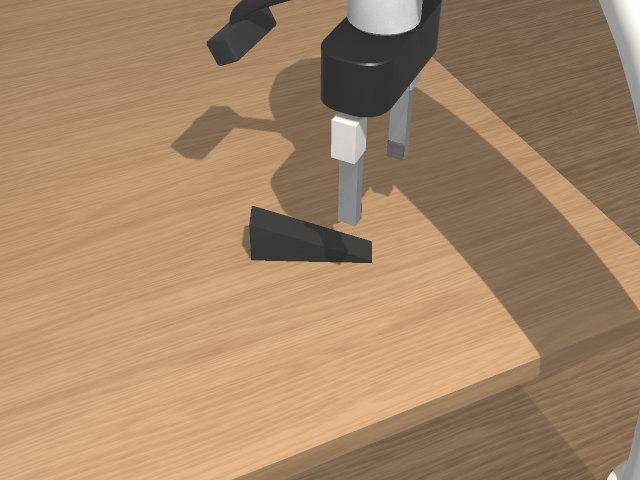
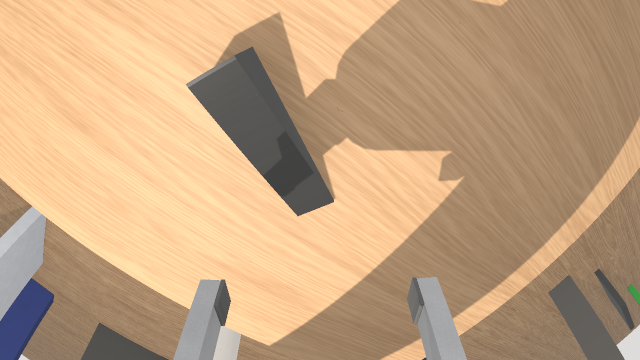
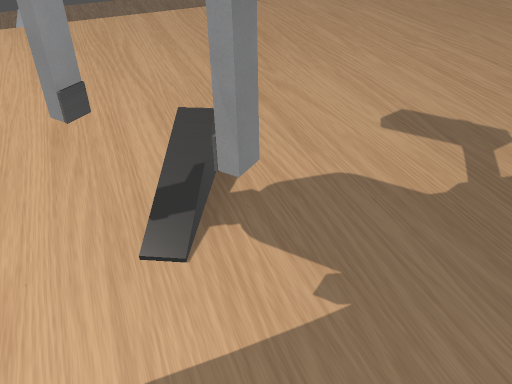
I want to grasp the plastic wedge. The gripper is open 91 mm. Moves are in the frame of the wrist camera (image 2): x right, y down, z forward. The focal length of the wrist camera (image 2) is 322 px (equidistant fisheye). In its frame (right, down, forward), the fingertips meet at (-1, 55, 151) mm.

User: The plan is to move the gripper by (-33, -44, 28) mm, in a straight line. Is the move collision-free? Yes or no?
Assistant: Yes

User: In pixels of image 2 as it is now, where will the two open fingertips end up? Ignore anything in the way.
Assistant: (186, 199) and (341, 199)

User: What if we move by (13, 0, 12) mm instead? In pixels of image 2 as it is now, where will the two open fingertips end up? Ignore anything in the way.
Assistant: (257, 284) and (425, 279)

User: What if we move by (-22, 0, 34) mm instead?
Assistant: (208, 269) and (357, 271)
